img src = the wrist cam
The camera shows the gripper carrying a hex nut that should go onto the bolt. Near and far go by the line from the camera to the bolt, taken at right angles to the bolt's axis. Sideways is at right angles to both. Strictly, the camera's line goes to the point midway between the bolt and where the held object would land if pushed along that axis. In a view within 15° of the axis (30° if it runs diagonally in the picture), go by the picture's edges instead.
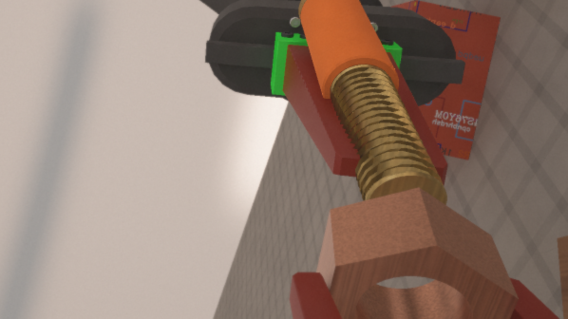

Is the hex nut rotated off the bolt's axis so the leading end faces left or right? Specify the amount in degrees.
4° right
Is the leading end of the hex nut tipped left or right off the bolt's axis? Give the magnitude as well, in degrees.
4° right
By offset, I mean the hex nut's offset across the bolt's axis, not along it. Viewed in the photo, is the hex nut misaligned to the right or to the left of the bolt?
Left
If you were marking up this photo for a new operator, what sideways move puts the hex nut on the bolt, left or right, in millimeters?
Right, 5 mm
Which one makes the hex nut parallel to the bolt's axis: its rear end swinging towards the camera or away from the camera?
away
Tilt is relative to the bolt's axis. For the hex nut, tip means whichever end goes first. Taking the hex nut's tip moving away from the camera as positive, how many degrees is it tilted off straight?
5°
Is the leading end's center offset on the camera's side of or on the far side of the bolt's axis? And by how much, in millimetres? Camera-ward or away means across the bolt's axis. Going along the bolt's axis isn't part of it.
6 mm to the camera's side
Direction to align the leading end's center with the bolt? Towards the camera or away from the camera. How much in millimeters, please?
6 mm away
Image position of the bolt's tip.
(406, 203)
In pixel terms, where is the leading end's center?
(398, 253)
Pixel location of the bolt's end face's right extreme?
(444, 194)
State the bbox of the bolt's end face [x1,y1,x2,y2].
[368, 175, 445, 230]
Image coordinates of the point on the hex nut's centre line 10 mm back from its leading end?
(406, 288)
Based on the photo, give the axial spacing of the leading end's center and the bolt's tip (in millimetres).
20
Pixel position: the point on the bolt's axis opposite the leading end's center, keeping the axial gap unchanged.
(431, 266)
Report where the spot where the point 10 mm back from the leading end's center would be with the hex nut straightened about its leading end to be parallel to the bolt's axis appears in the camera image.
(411, 290)
